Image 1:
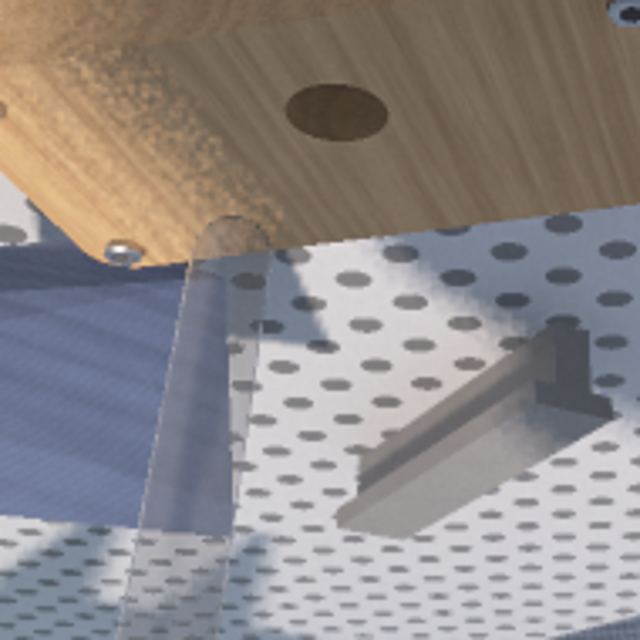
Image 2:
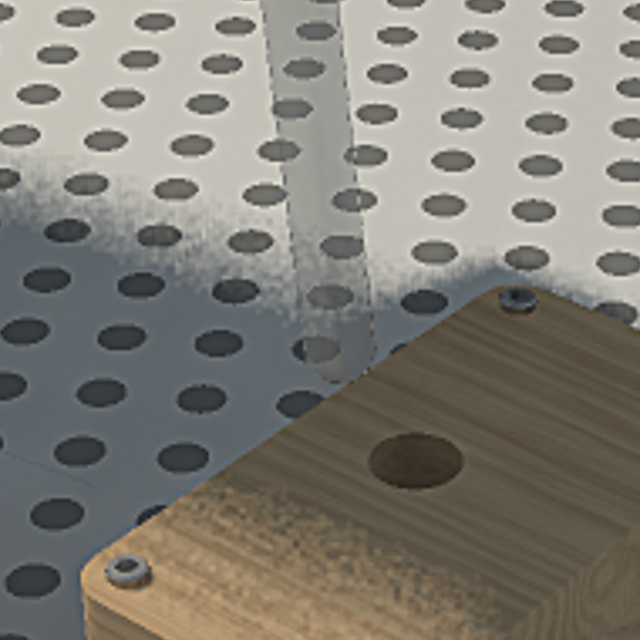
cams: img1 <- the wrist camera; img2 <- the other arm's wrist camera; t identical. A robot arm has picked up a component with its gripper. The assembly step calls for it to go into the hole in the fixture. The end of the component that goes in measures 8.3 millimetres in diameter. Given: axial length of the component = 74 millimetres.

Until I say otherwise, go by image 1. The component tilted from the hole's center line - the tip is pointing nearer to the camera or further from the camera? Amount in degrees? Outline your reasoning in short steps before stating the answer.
If it were straight, the component would be seen about 61° from end-on
It's seen about 54° from end-on
Its rear end leans 61 - 54 = 7° nearer to the camera, so its tip points further from the camera
Answer: 7 degrees further
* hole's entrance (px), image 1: (337, 113)
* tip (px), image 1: (237, 224)
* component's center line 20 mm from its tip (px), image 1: (208, 392)
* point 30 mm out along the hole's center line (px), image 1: (315, 363)
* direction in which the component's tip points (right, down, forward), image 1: [0.00, -0.72, 0.69]
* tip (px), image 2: (343, 380)
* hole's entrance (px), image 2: (415, 461)
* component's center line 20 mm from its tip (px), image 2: (325, 223)
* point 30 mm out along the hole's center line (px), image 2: (414, 249)
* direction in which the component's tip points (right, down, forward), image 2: [0.06, 0.86, 0.51]
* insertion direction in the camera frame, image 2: [-0.03, 0.80, 0.60]
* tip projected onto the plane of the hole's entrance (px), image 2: (346, 483)
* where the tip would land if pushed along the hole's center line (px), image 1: (252, 106)

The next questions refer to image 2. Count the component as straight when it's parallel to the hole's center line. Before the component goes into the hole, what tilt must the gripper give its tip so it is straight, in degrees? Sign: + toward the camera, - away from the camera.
-6°

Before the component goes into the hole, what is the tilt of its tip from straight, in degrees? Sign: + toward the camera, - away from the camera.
+6°
